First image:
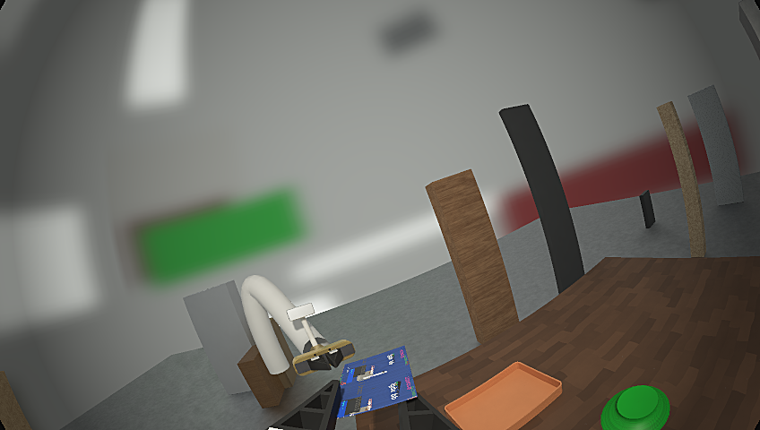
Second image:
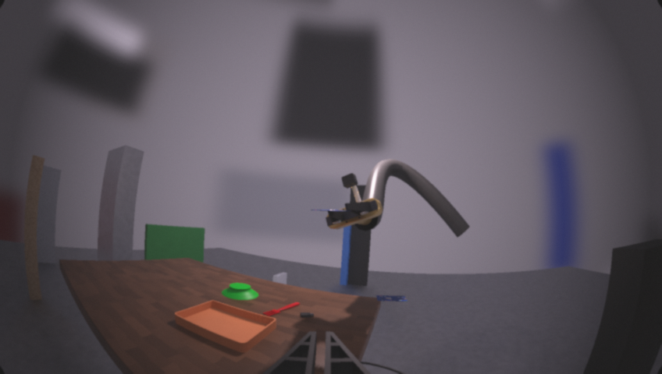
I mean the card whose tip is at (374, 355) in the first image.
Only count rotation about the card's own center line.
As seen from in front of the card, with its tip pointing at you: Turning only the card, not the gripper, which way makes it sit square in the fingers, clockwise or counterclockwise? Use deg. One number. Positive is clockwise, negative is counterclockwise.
-20.3

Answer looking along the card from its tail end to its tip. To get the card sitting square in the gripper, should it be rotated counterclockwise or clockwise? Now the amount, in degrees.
Clockwise, 20.3 degrees

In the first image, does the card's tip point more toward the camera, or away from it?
Away

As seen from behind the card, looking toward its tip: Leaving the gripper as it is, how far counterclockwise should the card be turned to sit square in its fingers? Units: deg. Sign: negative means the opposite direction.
-20.3

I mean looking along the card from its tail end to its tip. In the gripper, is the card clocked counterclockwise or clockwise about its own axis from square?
Counterclockwise
